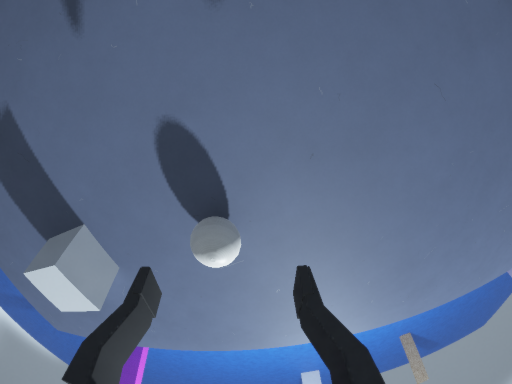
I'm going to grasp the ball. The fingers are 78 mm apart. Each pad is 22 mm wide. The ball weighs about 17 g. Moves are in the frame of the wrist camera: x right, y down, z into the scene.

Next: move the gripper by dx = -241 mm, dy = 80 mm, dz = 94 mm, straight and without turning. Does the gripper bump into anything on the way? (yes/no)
yes

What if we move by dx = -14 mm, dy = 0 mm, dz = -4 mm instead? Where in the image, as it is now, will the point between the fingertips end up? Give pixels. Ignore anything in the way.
(197, 284)

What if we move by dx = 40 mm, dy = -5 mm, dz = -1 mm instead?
(297, 274)

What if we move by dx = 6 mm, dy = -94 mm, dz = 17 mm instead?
(236, 119)

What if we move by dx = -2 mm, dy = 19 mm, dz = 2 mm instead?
(221, 311)

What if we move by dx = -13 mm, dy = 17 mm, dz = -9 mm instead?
(199, 315)

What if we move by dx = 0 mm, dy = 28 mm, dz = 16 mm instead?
(228, 313)

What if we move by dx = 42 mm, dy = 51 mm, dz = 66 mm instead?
(284, 308)
